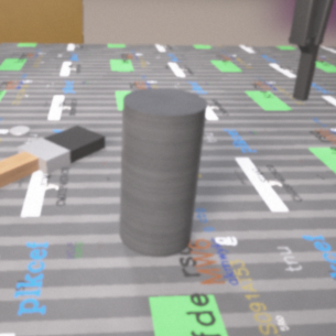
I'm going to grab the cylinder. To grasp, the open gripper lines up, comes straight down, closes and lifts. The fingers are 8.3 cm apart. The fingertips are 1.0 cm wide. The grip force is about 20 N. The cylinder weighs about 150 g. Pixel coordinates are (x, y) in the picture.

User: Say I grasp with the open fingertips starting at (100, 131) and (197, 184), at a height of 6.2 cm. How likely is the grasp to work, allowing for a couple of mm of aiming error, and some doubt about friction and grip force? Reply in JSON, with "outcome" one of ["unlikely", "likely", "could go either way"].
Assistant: {"outcome": "could go either way"}
